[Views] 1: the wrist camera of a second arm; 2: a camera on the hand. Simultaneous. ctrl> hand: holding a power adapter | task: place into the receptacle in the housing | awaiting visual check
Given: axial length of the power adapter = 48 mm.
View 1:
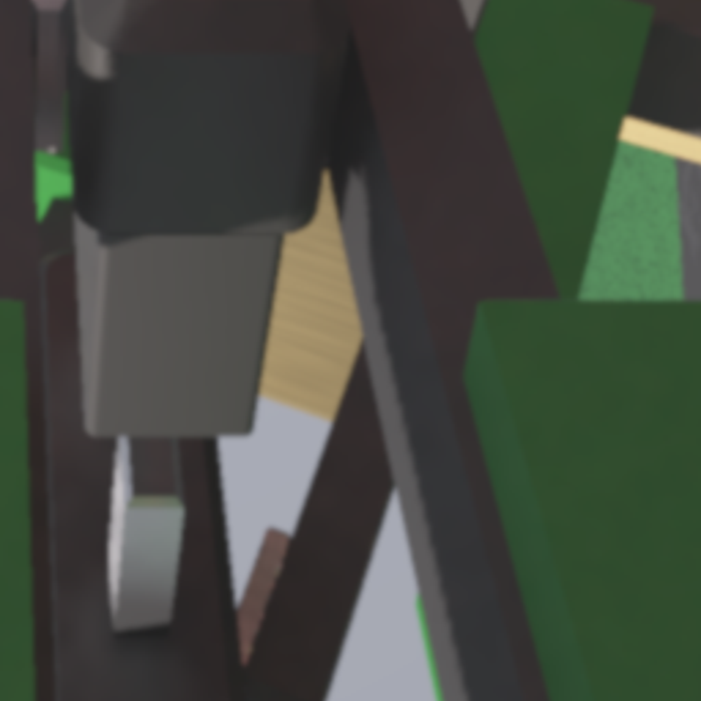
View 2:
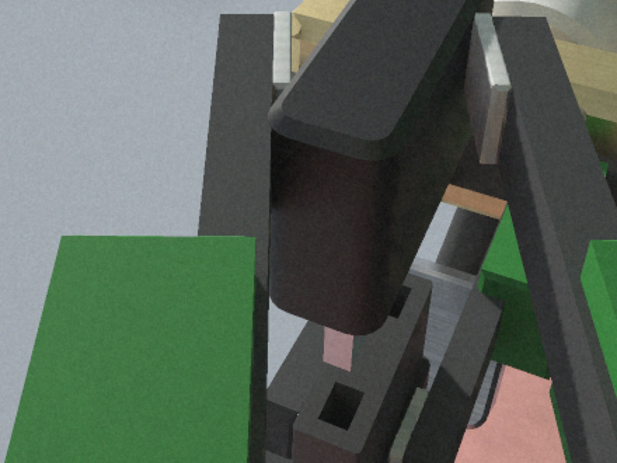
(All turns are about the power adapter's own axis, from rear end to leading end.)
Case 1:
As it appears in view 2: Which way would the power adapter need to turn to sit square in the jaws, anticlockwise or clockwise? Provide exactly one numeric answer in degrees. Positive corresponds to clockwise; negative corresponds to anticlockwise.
-24.0
